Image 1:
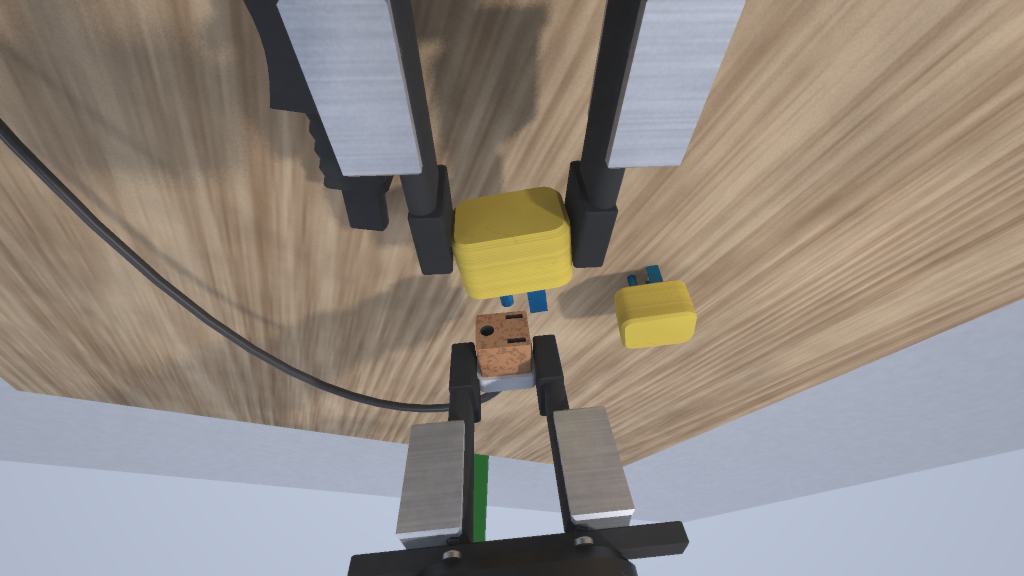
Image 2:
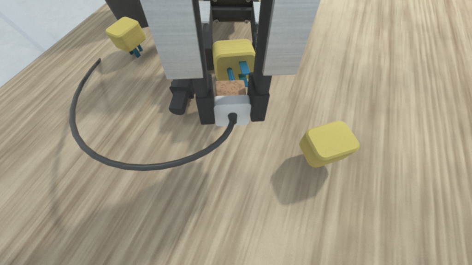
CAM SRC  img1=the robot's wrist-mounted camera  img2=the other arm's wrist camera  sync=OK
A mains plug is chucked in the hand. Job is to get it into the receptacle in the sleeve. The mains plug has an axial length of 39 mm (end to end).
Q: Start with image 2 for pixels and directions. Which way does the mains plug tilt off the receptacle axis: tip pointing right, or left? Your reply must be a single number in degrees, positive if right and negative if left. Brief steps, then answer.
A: Tip at x=239, y=81
30 mm back along its center line: x=233, y=59
If it were straight, that would be at x=236, y=60
The difference has a component of 2.8 px left
At about 1.1 px/mm, that's 2.8 / 1.1 = 2.5 mm
Its back end leans asin(2.5 / 30) = 5° that way, so its tip points right
Final answer: 5
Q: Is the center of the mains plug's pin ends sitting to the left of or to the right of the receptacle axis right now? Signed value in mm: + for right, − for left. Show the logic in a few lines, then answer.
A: Tip at x=239, y=81, receptacle at x=229, y=90
Gap along the axis ≈ 12.5 mm
Pushed straight in, it lands at x=241, y=91
Its miss has a component of 11.4 px right
Scale that way ≈ 1.31 px/mm
Offset = 11.4 / 1.31 = 8.7 mm
Final answer: 8.7
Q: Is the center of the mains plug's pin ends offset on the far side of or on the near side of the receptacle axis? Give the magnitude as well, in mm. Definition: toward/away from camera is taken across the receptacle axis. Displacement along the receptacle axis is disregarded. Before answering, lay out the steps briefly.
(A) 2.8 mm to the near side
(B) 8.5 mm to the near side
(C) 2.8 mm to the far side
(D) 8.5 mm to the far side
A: Image 2: tip at x=239, y=81, receptacle at x=229, y=90
Image 1: tip at x=523, y=300, receptacle at x=502, y=329
Let g be the gap along the axis, d the offset away from image 2's camera, and s the offset to the right in image 2
s ≈ 8.7 mm
In image 2 it looks 6.3 mm out along the axis: 0.65 g - 0.76 d + 0.04 s = 6.3
In image 1 it looks 9.5 mm out along the axis: 0.68 g + 0.72 d - 0.11 s = 9.5
Solving: g = 12.4 mm, d = 2.8 mm
Final answer: C
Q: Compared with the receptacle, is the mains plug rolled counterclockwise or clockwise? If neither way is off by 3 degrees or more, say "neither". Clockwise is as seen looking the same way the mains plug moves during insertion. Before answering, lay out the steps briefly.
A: Across its tip, its midline runs from x=229, y=82 to x=249, y=80
Matched to the receptacle, that would run from x=229, y=82 to x=249, y=80
So it's rolled about 0°
Final answer: neither
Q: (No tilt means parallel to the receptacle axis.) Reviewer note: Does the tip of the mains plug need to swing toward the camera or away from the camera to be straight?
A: The tip needs to swing 4° toward the camera.
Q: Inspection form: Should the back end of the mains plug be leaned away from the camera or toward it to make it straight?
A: The back end should be leaned 4° away from the camera.
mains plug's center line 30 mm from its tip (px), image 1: x=511, y=236
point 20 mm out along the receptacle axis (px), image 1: x=497, y=290
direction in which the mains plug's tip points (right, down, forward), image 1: [0.14, 0.70, 0.70]
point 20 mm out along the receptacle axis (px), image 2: x=228, y=74
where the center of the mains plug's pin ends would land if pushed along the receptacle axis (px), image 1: x=524, y=324
